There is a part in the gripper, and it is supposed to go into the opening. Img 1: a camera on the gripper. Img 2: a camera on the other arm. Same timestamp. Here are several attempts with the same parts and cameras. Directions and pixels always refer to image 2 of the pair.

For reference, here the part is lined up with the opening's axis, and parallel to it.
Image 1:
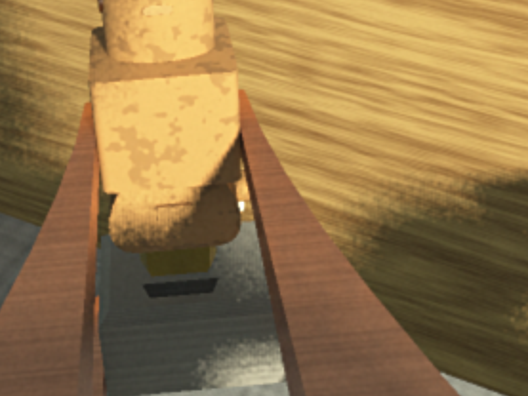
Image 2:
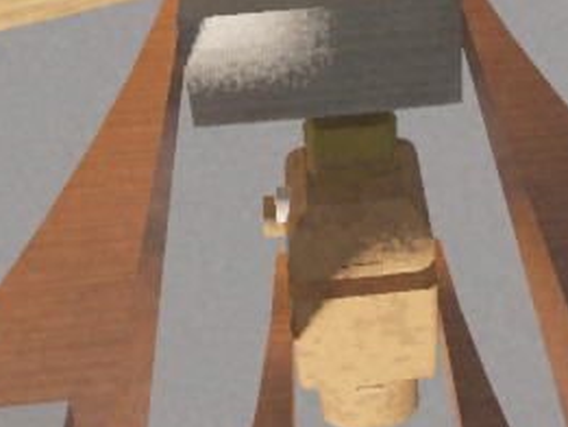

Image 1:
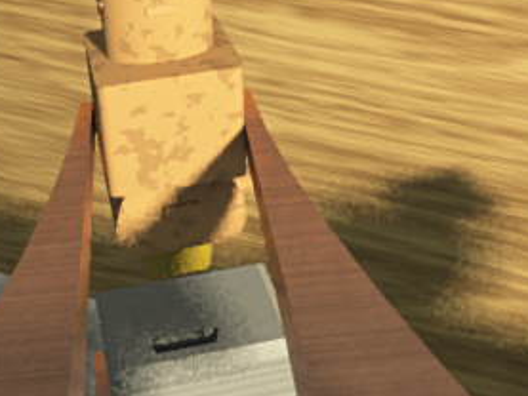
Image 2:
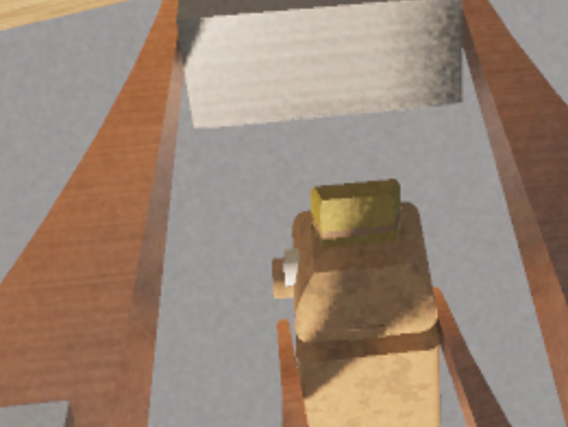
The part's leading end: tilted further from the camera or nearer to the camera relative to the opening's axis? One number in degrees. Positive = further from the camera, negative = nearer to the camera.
0
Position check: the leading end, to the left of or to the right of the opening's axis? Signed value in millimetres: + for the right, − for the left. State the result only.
+0.1
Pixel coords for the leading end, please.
(355, 189)

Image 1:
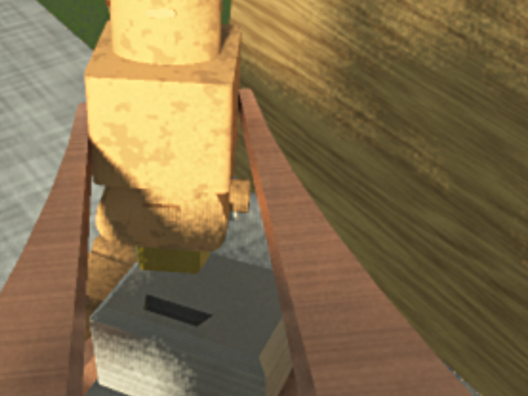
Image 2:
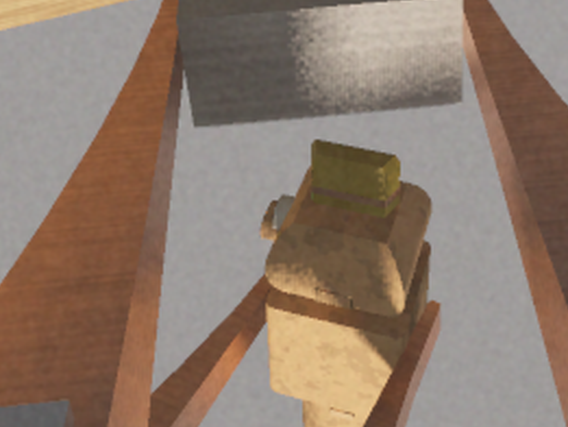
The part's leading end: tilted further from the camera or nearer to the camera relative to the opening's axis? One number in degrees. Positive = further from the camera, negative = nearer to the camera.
0
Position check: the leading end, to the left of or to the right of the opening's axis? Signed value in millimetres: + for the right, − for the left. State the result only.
0.0
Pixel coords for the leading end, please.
(352, 153)

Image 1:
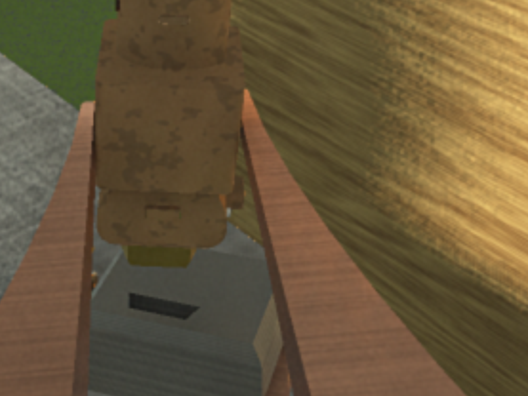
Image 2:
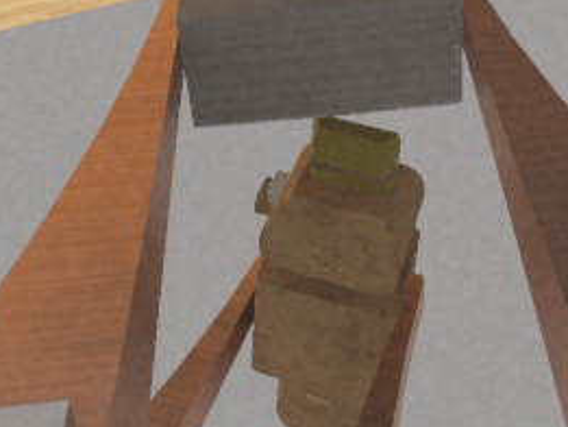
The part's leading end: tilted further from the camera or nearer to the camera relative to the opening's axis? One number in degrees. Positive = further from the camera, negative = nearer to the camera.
+2
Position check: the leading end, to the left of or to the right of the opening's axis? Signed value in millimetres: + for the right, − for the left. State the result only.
+0.7
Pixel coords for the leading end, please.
(354, 129)

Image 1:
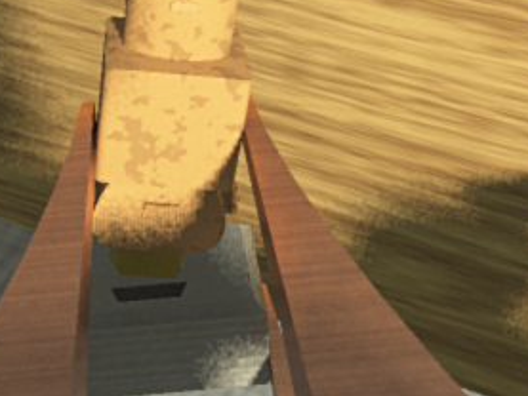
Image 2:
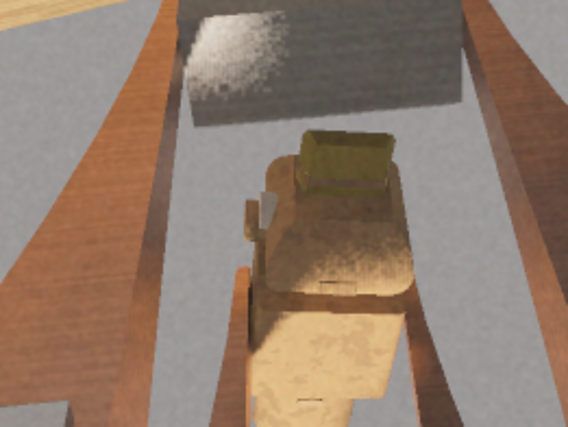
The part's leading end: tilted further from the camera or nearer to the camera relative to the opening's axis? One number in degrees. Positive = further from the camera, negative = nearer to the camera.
-1
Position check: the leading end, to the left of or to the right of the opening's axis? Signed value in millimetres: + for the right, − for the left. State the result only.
+0.1
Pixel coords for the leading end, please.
(351, 138)
